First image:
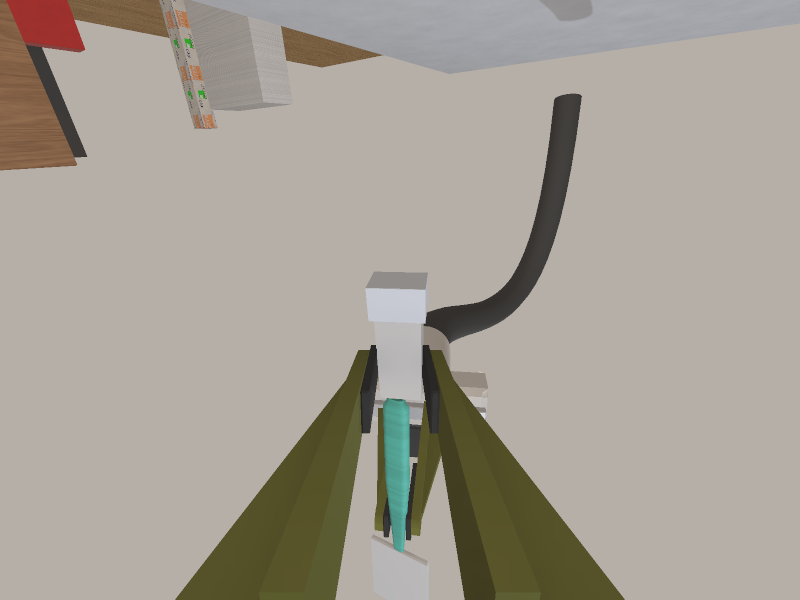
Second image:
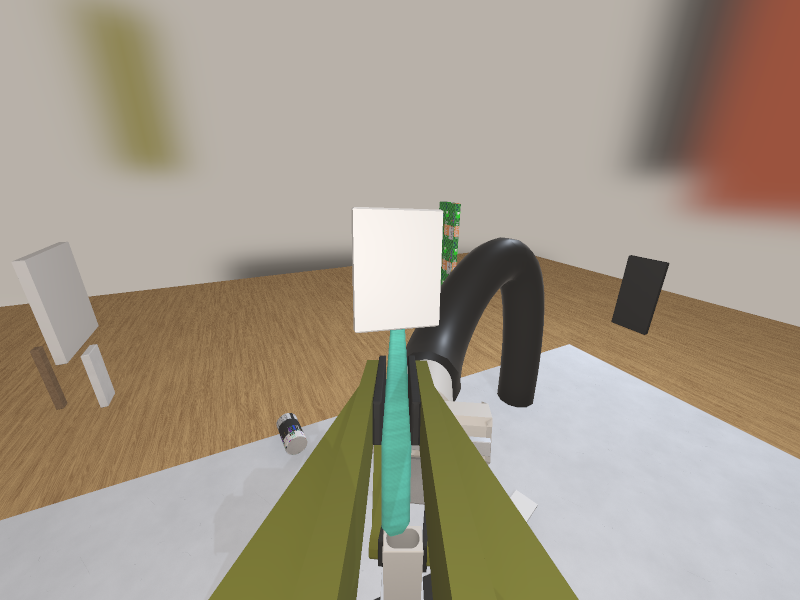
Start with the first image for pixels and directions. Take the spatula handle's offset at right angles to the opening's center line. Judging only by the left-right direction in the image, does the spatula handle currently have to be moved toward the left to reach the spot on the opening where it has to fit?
No
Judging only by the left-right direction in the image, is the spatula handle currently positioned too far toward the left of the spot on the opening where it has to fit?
Yes
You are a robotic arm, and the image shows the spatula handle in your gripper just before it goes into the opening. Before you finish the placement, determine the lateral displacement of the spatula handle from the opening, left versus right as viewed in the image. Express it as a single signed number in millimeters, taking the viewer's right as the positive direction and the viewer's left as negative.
-2.8 mm
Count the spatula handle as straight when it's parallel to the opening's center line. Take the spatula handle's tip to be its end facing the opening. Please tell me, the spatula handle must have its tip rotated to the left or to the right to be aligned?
To the left.
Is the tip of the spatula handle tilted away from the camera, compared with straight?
Yes
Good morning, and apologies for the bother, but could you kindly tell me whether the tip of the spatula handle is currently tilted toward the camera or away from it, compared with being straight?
Away
